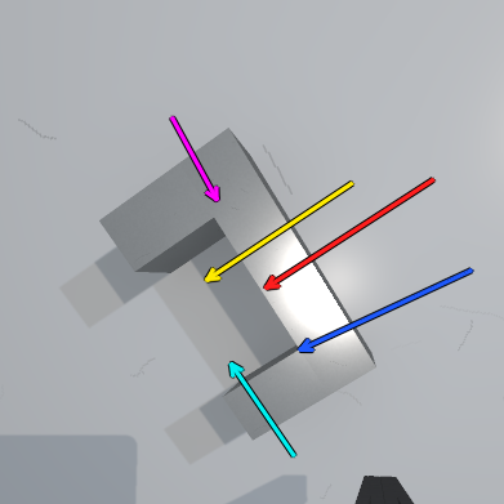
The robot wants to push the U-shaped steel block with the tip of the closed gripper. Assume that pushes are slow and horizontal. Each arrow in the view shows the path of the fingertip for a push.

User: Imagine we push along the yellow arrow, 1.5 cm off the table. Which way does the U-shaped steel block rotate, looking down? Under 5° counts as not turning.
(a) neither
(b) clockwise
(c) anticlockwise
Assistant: c
